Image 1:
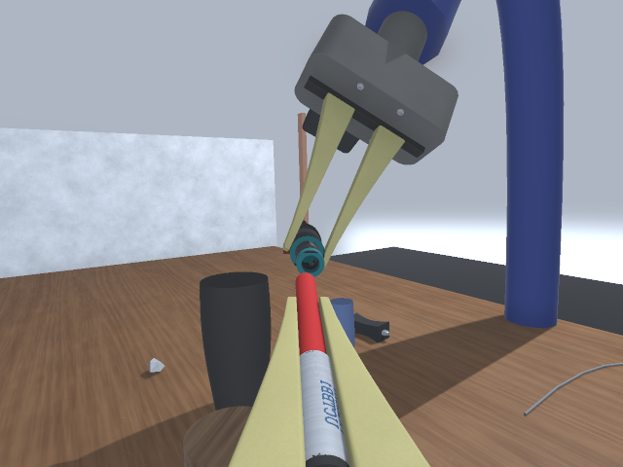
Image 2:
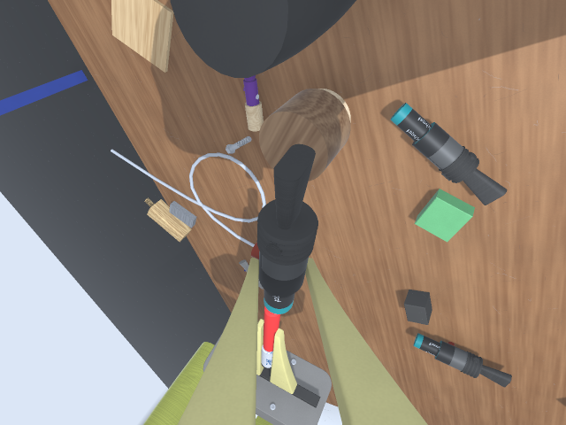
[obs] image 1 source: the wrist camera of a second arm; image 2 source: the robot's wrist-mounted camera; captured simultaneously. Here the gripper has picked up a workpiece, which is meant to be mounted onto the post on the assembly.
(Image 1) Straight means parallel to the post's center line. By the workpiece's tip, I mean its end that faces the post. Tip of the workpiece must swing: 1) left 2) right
1
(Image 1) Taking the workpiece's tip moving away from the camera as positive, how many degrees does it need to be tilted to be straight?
3.8°
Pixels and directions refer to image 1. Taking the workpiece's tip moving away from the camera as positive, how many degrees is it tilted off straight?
-3.8°
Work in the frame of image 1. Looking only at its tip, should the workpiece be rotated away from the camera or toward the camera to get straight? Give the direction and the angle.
Away from the camera, 3.8°
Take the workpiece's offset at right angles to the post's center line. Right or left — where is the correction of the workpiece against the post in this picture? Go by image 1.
Left
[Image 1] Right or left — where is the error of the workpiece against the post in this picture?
Right
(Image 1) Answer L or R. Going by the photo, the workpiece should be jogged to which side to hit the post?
L
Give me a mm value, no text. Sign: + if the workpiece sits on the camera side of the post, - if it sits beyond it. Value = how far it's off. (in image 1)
1.6
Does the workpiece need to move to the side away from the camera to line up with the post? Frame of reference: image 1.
Yes
